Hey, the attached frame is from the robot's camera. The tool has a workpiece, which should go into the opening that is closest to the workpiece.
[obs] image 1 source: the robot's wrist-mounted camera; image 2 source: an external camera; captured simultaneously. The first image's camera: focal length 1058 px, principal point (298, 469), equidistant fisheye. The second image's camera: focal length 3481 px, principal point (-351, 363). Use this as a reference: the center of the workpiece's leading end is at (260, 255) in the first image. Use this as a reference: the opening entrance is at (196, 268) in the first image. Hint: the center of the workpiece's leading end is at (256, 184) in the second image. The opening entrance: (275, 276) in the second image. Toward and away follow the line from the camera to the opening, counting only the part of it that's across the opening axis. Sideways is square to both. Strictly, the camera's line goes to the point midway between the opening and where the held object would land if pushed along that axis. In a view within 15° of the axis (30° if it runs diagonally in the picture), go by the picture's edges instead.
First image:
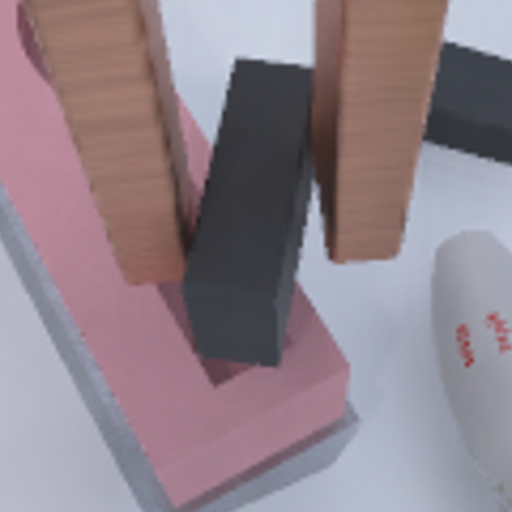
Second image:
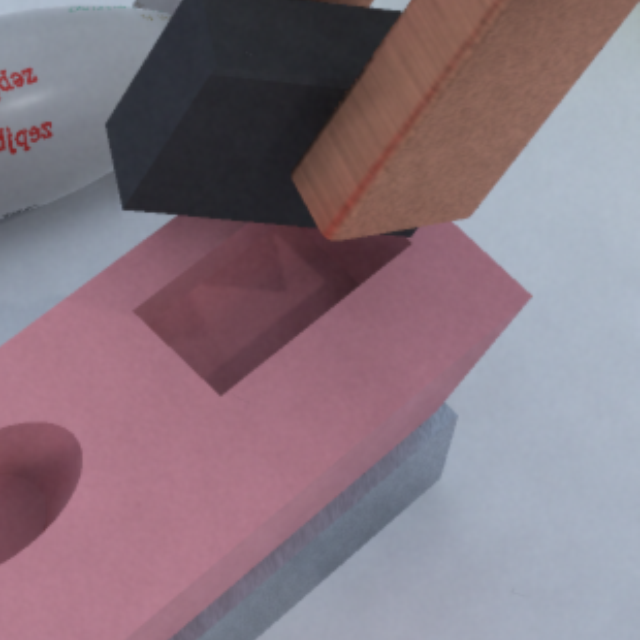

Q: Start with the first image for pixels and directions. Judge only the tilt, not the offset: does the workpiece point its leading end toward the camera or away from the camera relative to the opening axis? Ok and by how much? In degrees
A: 0°
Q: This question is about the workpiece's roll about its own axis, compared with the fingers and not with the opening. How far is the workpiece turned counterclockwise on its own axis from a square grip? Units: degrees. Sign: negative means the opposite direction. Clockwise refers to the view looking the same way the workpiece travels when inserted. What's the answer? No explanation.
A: -16
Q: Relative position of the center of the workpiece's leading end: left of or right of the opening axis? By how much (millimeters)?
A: 11 mm right
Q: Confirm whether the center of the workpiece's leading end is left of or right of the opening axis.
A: Right
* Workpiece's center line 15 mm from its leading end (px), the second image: (308, 108)
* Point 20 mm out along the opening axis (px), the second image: (347, 177)
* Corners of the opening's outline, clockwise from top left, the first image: (105, 198), (180, 160), (294, 345), (214, 388)
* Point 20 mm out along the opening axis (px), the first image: (183, 210)
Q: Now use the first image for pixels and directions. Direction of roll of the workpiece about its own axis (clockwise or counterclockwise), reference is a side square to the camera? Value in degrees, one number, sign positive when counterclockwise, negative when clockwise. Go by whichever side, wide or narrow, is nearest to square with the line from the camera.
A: -14
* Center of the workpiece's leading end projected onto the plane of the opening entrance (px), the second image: (242, 204)
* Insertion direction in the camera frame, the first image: [0.00, 0.25, 0.97]
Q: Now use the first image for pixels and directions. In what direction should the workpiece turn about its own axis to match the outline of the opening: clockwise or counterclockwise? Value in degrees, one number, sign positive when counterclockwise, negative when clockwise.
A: 39
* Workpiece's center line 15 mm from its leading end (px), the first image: (257, 210)
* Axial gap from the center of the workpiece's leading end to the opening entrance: 4 mm
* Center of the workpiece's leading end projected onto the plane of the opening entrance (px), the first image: (261, 265)
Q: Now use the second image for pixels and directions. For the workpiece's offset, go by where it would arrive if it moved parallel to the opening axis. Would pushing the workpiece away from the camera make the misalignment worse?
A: Yes
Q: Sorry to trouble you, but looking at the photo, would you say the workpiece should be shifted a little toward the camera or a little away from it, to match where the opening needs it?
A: toward
